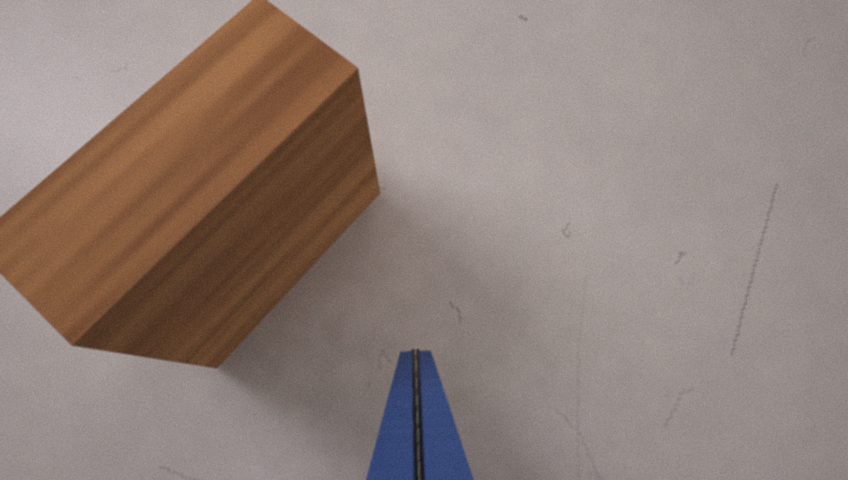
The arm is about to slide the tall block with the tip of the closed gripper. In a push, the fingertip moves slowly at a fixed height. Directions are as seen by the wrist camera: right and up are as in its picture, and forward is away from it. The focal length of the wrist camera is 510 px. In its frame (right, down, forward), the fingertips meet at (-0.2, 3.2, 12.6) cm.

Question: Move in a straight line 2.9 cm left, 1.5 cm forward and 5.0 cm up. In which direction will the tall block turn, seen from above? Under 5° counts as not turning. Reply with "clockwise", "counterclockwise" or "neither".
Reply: counterclockwise

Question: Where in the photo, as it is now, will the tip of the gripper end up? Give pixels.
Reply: (311, 177)
